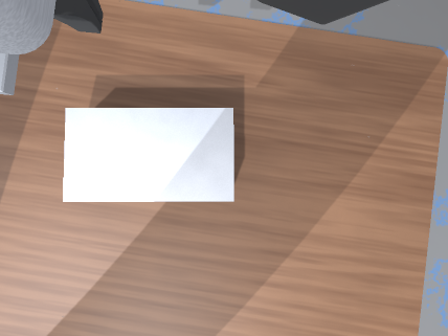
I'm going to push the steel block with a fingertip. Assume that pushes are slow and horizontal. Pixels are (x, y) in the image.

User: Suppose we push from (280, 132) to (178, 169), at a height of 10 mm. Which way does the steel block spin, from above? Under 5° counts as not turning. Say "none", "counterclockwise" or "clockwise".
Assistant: clockwise
